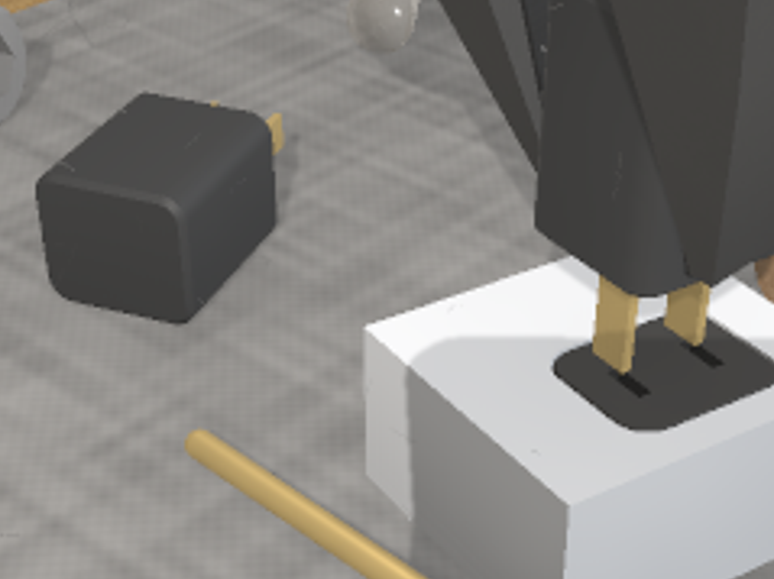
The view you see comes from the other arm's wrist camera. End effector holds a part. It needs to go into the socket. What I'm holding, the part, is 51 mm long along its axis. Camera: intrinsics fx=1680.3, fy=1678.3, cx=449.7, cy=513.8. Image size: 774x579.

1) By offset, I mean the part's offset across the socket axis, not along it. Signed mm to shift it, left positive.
-2.7 mm
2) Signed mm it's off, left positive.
2.7 mm
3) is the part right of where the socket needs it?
no
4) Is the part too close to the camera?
No.
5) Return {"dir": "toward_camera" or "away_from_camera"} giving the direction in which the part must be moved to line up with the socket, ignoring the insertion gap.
{"dir": "toward_camera"}
